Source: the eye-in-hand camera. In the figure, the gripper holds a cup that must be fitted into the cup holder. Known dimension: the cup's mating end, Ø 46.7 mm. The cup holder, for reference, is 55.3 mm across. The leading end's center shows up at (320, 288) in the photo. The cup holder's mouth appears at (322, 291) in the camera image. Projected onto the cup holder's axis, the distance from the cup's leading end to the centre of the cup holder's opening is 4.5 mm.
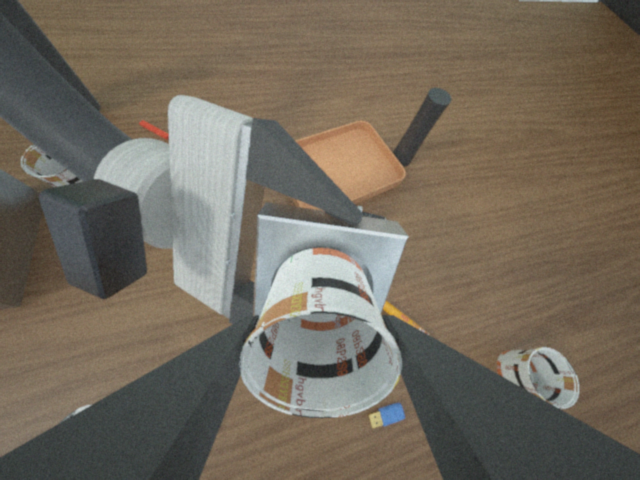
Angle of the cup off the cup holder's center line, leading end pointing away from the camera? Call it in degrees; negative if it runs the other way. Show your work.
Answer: Leading end at (320, 288)
30 mm back along its center line: (320, 334)
If it were straight, that would be at (320, 334)
The difference has a component of 0.1 px away from the camera
At about 1.8 px/mm, that's 0.1 / 1.8 = 0.1 mm
Its back end leans asin(0.1 / 30) = 0° that way
=> 0
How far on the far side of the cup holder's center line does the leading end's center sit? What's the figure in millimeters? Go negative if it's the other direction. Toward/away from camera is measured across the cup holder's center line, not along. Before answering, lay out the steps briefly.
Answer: Leading end at (320, 288), cup holder at (322, 291)
Gap along the axis ≈ 4.5 mm
Pushed straight in, it lands at (320, 282)
Its miss has a component of 8.6 px towards the camera
Scale that way ≈ 1.52 px/mm
Offset = 8.6 / 1.52 = 5.7 mm
=> -5.7
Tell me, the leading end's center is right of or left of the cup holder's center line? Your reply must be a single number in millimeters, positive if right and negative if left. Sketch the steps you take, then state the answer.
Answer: Leading end at (320, 288), cup holder at (322, 291)
Gap along the axis ≈ 4.5 mm
Pushed straight in, it lands at (320, 282)
Its miss has a component of 1.6 px left
Scale that way ≈ 1.88 px/mm
Offset = 1.6 / 1.88 = 0.9 mm
=> -0.9
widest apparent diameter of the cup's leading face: 91 px
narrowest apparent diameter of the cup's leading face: 74 px
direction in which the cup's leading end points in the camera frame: [0.00, -0.45, 0.89]
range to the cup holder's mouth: 13.5 cm
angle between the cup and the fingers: 16°
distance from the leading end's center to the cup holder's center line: 5.7 mm
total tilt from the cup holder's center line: 0°
